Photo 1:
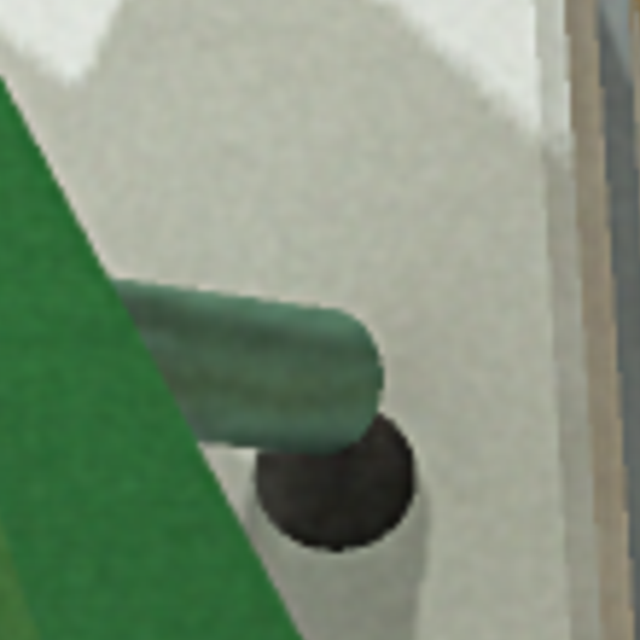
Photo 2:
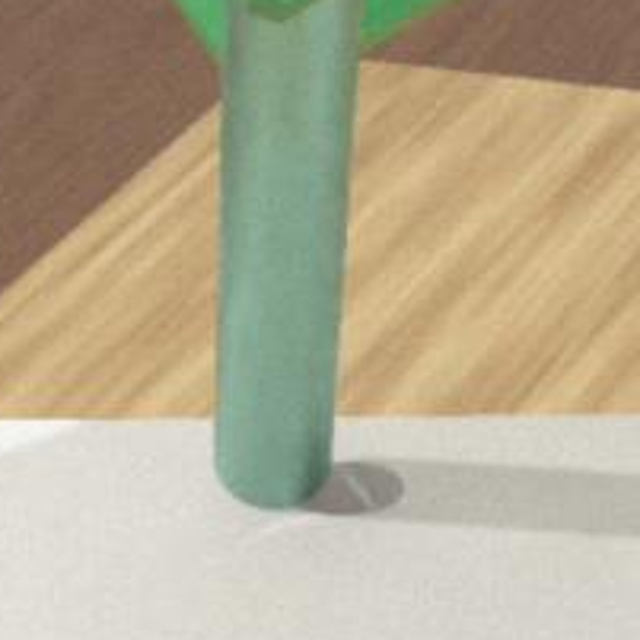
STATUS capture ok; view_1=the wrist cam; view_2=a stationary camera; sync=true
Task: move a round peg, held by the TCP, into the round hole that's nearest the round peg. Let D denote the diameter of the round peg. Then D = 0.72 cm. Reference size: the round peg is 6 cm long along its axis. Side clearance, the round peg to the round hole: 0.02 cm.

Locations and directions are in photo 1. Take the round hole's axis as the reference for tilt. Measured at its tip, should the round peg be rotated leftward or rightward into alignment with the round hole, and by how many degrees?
Leftward, 32°
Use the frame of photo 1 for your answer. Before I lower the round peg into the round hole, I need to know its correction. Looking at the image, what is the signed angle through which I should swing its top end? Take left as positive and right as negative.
-32°
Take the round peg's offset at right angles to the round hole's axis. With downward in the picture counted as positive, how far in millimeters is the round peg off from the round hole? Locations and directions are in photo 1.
-4.2 mm
